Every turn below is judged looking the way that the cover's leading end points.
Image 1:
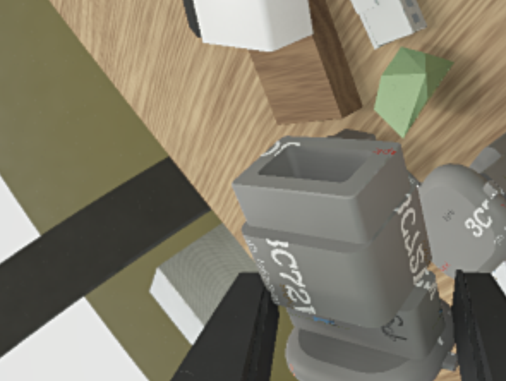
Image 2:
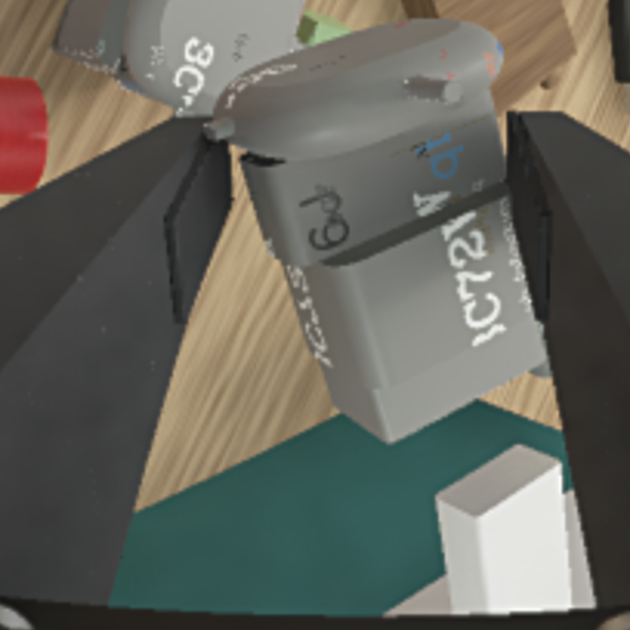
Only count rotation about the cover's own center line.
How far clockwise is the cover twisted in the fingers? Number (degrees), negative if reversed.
-30
